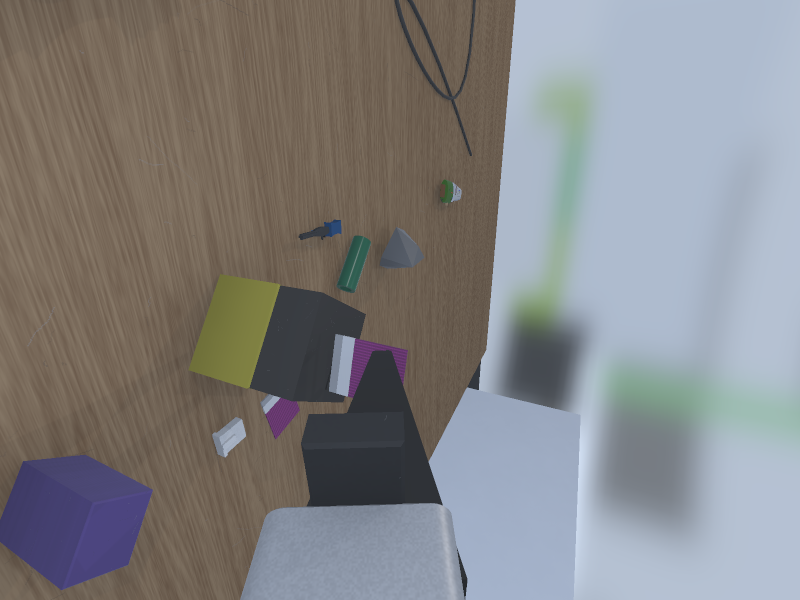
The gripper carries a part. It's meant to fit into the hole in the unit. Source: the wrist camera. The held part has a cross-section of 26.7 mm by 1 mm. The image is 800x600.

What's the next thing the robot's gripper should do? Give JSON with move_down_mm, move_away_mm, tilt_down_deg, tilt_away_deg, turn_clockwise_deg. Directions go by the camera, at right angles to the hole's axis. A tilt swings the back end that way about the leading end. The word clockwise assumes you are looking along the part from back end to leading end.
{"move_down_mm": -0.5, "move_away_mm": 13.5, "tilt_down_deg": 0, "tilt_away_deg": -2, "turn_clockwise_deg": 17}
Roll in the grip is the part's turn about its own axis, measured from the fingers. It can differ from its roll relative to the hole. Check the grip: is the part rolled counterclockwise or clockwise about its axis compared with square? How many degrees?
Clockwise, 22 deg
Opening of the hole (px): (333, 361)
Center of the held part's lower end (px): (332, 362)
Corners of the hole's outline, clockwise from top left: (339, 334), (341, 335), (326, 389), (325, 389)
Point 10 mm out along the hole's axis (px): (350, 366)
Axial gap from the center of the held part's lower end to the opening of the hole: 7.8 mm
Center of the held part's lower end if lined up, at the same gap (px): (346, 365)
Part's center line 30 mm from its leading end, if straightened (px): (391, 377)
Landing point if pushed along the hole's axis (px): (318, 359)
